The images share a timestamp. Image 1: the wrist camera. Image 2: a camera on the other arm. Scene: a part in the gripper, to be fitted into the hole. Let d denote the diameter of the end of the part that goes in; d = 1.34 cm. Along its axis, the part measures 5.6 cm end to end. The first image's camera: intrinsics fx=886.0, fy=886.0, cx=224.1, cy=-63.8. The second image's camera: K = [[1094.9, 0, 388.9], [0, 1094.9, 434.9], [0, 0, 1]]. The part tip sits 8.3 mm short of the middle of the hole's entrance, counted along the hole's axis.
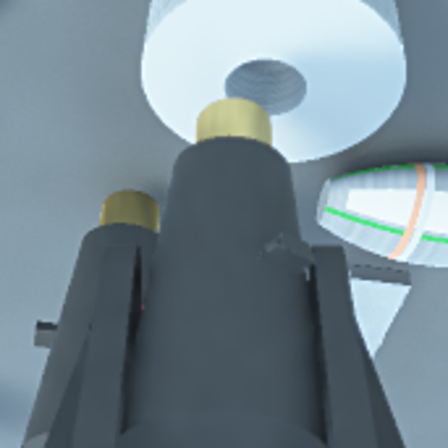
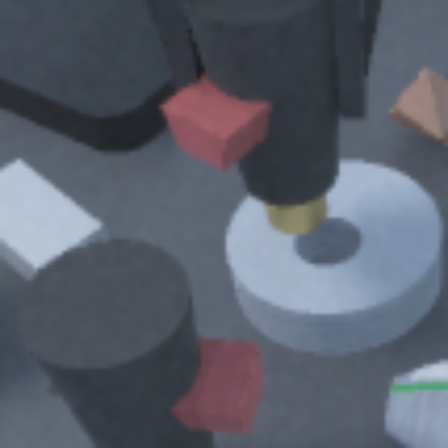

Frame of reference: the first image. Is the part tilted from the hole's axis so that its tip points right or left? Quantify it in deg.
0.0°
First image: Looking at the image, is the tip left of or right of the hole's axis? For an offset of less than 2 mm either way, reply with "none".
left
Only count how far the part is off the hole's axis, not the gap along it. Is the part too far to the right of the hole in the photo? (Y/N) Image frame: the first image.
N
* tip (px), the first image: (233, 122)
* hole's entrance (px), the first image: (265, 88)
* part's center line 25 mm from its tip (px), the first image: (229, 247)
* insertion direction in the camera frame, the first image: [0.04, -0.61, 0.79]
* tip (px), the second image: (297, 214)
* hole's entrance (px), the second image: (327, 241)
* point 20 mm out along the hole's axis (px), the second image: (317, 171)
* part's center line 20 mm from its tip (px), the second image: (285, 140)
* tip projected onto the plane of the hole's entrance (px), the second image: (302, 241)
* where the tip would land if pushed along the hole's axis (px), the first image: (235, 87)
